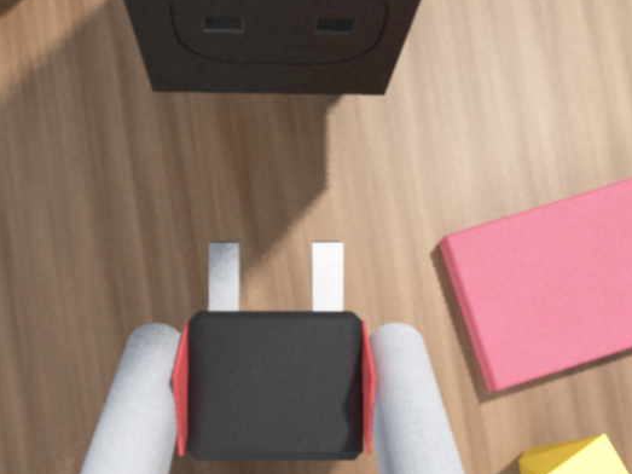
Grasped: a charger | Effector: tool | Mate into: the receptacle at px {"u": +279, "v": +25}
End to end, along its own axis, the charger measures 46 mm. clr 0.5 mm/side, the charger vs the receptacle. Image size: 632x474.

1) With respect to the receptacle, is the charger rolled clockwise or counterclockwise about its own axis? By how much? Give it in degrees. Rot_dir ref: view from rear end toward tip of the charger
2 degrees counterclockwise
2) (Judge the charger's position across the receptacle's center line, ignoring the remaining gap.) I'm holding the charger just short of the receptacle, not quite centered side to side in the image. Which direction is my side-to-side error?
Leftward.
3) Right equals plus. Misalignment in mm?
-0.6 mm
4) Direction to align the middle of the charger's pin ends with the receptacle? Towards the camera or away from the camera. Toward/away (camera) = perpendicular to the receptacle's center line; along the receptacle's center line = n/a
Towards
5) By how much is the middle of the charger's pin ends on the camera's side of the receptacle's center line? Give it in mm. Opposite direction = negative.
-19.1
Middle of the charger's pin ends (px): (275, 242)
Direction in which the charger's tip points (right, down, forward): [0.00, -1.00, 0.07]
